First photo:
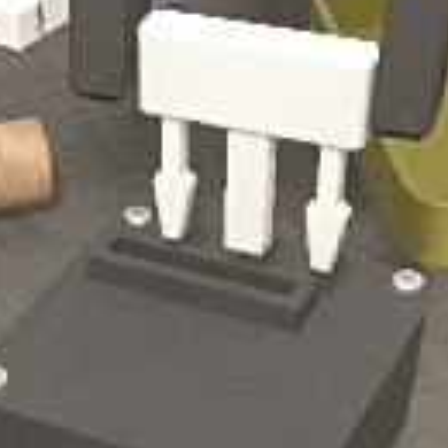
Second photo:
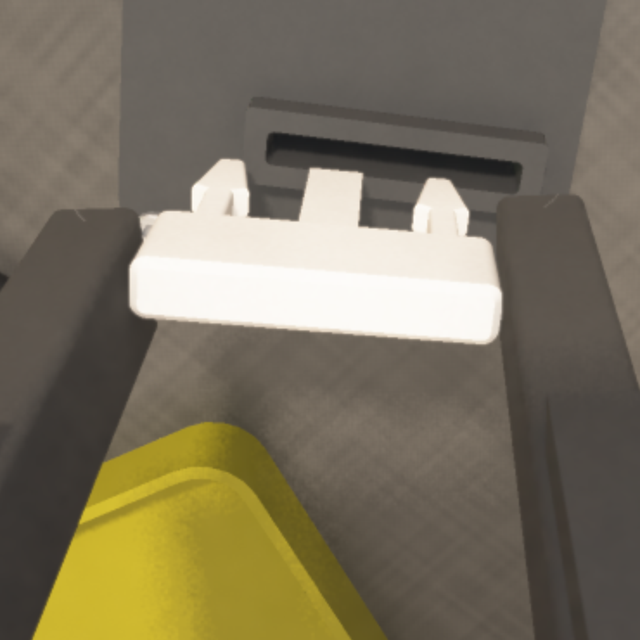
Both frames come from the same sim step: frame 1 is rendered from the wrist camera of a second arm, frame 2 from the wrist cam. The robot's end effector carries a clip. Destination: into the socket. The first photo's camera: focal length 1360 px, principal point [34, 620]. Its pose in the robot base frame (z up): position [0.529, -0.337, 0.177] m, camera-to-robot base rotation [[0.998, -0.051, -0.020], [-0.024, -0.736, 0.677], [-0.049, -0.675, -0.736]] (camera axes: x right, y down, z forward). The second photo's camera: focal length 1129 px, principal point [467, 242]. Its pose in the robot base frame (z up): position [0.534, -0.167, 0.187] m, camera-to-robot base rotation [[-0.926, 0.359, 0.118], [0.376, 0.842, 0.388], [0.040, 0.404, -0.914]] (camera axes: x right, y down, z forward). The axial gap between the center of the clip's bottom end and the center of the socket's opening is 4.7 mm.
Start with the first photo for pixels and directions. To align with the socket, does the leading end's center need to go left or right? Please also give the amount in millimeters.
Left, 8 mm
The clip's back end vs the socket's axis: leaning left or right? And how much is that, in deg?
Left, 1.5°
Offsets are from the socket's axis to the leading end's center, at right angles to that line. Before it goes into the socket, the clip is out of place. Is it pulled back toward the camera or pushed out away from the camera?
Pulled back
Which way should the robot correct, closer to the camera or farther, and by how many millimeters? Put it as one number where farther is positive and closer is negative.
+1 mm
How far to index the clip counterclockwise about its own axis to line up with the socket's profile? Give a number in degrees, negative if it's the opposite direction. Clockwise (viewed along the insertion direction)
-1.4
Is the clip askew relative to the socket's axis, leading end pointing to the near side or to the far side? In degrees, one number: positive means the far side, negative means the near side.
1.4
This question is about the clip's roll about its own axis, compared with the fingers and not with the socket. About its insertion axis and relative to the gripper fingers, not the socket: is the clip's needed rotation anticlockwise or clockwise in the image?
anticlockwise
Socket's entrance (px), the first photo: [201, 265]
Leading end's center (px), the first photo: [247, 247]
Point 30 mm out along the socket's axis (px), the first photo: [208, 112]
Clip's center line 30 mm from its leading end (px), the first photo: [254, 90]
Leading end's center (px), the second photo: [335, 183]
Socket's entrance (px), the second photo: [395, 163]
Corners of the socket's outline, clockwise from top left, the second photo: [267, 130], [524, 162], [518, 195], [264, 164]
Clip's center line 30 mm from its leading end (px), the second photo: [322, 269]
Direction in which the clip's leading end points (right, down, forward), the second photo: [-0.06, -0.38, 0.92]
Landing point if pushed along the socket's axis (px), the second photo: [337, 172]
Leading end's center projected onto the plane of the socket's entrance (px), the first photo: [245, 269]
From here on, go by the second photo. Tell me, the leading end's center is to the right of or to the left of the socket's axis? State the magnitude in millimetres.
Left, 8 mm
